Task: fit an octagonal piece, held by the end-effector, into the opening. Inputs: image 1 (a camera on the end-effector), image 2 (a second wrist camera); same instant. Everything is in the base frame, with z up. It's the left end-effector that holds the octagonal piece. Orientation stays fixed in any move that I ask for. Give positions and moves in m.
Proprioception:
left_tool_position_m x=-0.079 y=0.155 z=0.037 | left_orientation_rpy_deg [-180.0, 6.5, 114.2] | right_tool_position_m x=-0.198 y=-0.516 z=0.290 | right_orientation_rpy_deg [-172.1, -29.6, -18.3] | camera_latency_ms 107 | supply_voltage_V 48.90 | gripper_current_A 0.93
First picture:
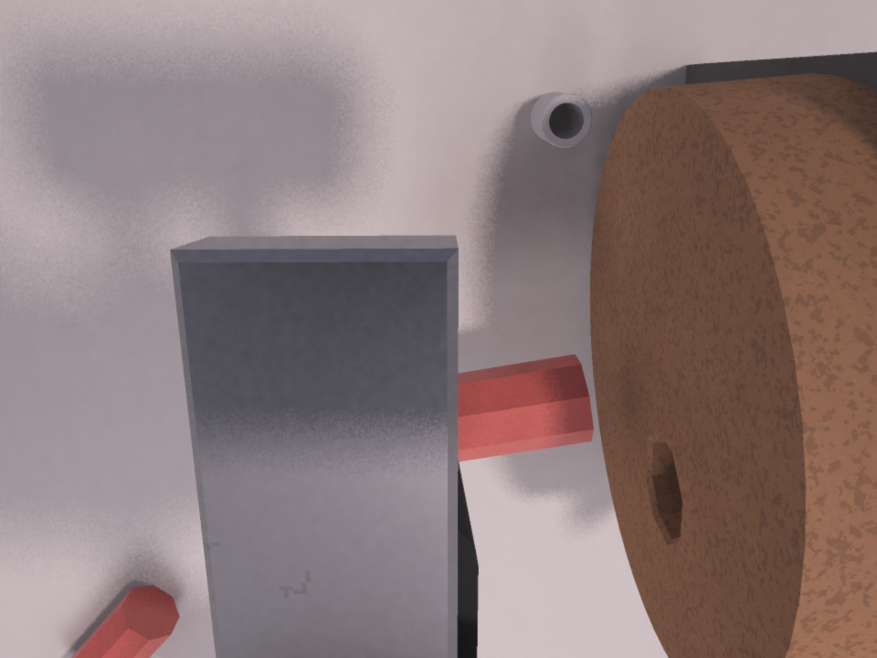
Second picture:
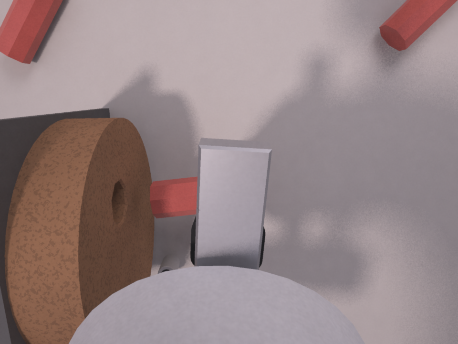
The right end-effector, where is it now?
x=-0.198 y=-0.516 z=0.290
